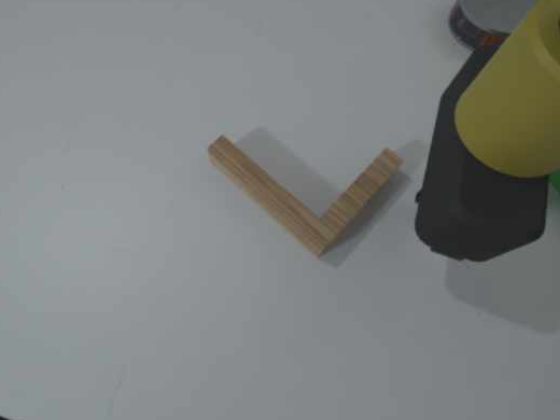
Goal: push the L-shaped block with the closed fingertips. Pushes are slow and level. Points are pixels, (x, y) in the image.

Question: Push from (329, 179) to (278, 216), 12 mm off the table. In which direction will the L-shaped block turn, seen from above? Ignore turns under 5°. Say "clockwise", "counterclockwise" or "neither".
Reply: neither

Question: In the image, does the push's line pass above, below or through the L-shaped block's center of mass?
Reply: Through it

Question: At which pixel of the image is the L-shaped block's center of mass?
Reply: (305, 195)

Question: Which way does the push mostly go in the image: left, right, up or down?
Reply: left
